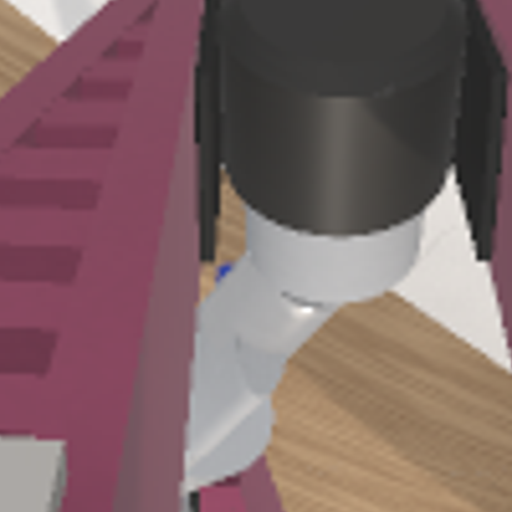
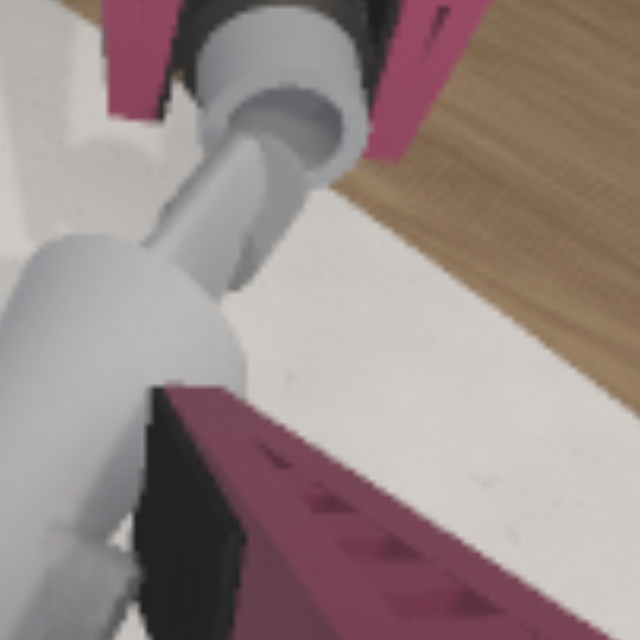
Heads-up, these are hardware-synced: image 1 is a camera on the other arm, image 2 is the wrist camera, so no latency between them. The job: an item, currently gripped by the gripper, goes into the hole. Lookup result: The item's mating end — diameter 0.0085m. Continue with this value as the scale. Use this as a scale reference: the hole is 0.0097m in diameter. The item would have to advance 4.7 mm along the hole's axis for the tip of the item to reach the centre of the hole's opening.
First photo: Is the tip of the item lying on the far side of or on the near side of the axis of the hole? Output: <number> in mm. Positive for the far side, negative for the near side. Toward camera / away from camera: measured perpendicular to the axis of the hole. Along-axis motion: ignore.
0.3
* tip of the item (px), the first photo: (303, 269)
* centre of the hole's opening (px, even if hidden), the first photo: (332, 236)
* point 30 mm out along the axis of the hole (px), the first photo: (322, 434)
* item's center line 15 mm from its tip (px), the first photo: (220, 358)
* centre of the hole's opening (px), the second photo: (285, 134)
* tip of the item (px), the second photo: (261, 174)
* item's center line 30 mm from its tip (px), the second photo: (68, 420)
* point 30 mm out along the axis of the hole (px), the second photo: (314, 436)
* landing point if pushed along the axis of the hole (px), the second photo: (257, 134)
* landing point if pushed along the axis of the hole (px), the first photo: (304, 232)
